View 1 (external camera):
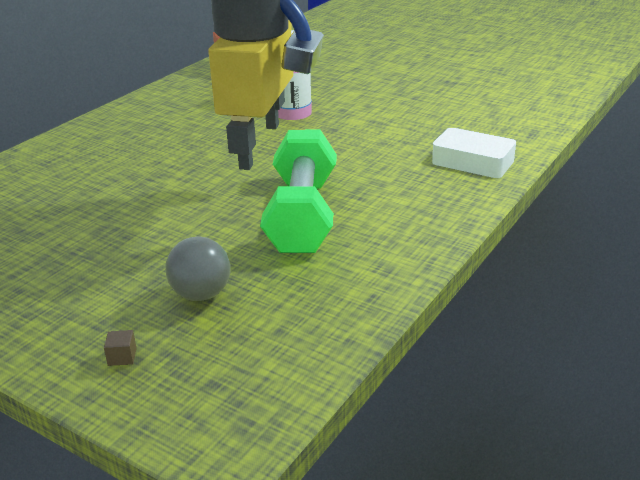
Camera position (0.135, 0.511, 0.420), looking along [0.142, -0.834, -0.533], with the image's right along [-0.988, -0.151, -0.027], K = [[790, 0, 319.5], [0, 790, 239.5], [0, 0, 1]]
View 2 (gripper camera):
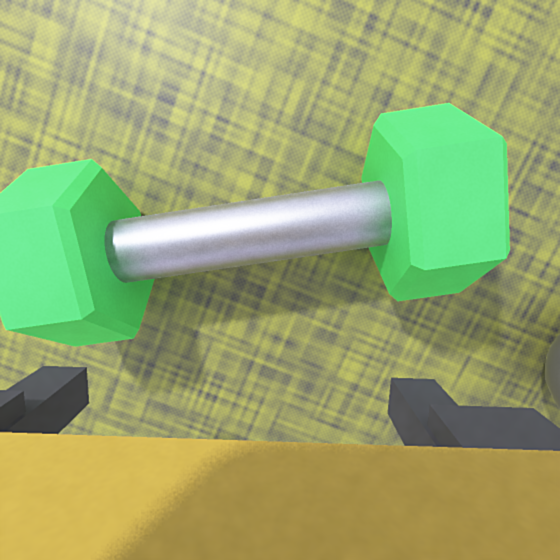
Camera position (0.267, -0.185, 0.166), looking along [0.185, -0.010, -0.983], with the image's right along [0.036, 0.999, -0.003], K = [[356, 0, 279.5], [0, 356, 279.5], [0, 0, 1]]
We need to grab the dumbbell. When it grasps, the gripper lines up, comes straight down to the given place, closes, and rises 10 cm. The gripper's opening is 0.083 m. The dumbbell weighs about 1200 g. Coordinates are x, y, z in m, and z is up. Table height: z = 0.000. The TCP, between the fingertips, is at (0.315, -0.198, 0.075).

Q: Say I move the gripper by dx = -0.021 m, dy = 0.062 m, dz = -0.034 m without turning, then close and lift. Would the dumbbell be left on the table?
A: Yes.

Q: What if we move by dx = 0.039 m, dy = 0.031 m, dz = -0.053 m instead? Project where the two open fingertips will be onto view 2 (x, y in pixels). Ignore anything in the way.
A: (234, 407) and (421, 414)
